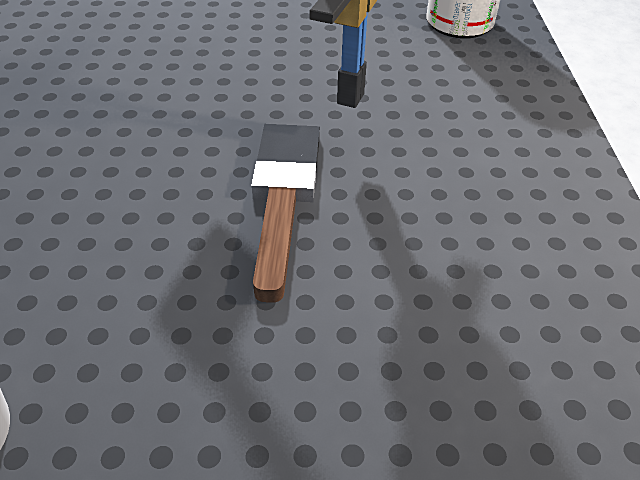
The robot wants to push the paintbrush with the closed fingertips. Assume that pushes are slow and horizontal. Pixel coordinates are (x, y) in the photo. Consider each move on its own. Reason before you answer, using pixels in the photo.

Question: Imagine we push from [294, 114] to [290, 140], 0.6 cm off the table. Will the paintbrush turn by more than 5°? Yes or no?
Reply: Center of mass: [283, 189]
The line of the push goes through the center of mass.
That leaves almost no lever to turn it.
Answer: No

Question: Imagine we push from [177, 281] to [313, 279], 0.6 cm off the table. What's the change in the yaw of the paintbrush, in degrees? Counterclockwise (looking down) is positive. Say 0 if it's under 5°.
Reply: Center of mass: [283, 189]
Looking along the push, its line passes 8.0 cm right of the center of mass.
Pushing on the right turns it counterclockwise.
Answer: 24

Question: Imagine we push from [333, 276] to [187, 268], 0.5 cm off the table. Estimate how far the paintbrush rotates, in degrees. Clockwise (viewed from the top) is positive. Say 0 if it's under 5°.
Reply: Center of mass: [283, 189]
Looking along the push, its line passes 7.4 cm left of the center of mass.
Pushing on the left turns it clockwise.
Answer: 35

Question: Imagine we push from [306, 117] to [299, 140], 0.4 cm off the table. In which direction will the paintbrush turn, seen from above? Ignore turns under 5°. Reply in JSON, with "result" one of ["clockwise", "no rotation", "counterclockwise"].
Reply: Center of mass: [283, 189]
Looking along the push, its line passes 0.1 cm left of the center of mass.
That leaves almost no lever to turn it.
Answer: {"result": "no rotation"}

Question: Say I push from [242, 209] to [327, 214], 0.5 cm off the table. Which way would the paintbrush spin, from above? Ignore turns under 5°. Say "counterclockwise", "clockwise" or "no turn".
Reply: Center of mass: [283, 189]
Looking along the push, its line passes 2.1 cm right of the center of mass.
Pushing on the right turns it counterclockwise.
Answer: counterclockwise

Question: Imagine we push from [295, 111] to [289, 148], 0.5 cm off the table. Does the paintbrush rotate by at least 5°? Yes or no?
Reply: Center of mass: [283, 189]
The line of the push goes through the center of mass.
That leaves almost no lever to turn it.
Answer: No

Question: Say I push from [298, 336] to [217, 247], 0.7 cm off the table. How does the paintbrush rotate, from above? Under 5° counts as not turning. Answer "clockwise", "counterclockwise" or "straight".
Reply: Center of mass: [283, 189]
Looking along the push, its line passes 6.5 cm left of the center of mass.
Pushing on the left turns it clockwise.
Answer: clockwise

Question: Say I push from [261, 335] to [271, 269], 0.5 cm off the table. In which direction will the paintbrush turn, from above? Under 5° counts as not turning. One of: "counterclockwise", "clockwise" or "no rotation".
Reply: Center of mass: [283, 189]
The line of the push goes through the center of mass.
That leaves almost no lever to turn it.
Answer: no rotation
